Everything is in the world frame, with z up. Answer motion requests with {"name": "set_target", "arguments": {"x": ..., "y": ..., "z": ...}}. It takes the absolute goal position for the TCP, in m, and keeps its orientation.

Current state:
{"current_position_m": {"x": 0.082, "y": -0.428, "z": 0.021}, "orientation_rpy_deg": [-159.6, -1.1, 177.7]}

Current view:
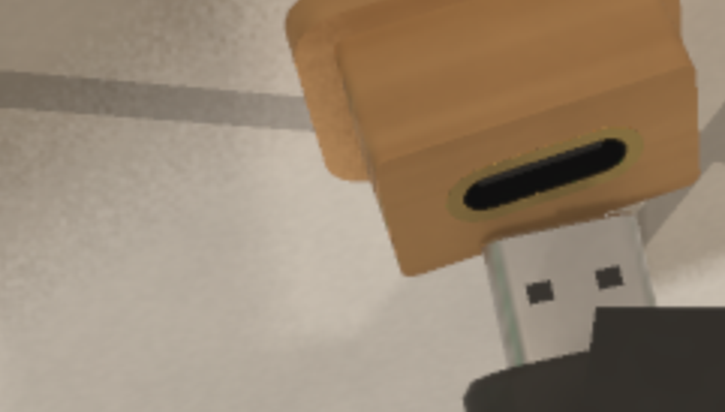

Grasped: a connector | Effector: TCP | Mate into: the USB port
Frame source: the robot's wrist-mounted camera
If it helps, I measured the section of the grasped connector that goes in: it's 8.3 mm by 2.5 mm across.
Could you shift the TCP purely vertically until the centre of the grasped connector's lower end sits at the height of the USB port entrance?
{"name": "set_target", "arguments": {"x": 0.082, "y": -0.428, "z": 0.020}}
